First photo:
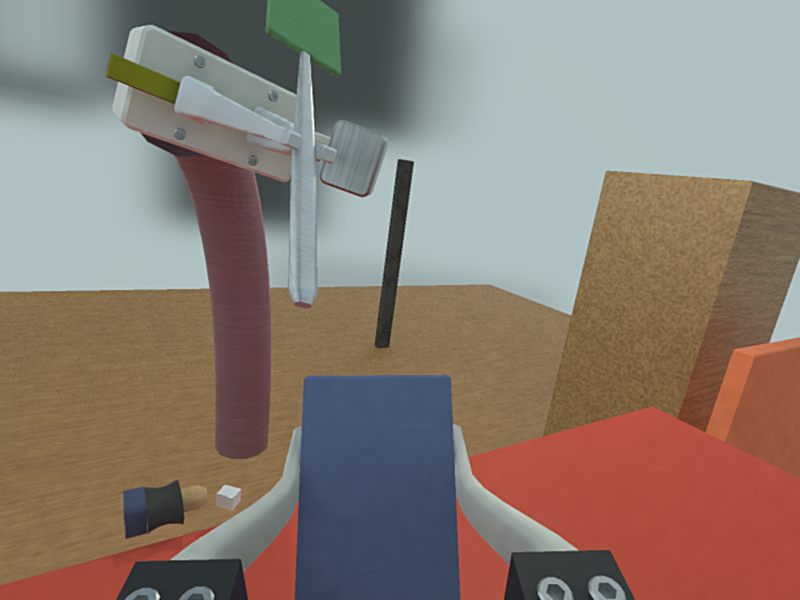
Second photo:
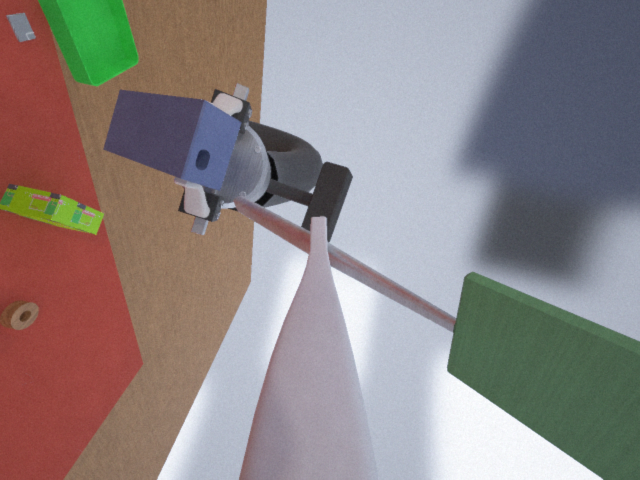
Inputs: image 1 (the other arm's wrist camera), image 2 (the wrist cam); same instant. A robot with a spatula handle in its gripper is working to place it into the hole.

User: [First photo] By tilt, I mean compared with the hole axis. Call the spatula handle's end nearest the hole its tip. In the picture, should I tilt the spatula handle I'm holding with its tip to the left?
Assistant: Yes

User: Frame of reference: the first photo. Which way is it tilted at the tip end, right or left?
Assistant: right

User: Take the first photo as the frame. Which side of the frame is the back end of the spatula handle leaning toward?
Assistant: Left

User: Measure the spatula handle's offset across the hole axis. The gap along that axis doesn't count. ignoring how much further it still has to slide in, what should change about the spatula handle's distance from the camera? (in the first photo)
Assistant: make it farther

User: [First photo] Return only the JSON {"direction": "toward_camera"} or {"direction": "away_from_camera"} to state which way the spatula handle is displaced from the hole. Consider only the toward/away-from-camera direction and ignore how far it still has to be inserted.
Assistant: {"direction": "toward_camera"}

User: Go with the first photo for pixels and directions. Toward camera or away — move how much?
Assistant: 8.1 mm away from the camera.

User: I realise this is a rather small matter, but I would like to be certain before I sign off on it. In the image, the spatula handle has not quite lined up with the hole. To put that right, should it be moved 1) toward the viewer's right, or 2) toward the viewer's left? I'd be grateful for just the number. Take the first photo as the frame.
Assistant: 1

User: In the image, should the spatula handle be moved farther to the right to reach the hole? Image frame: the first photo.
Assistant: Yes

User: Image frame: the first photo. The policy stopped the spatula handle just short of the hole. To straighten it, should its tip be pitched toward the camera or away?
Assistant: Its tip should be pitched away from the camera.
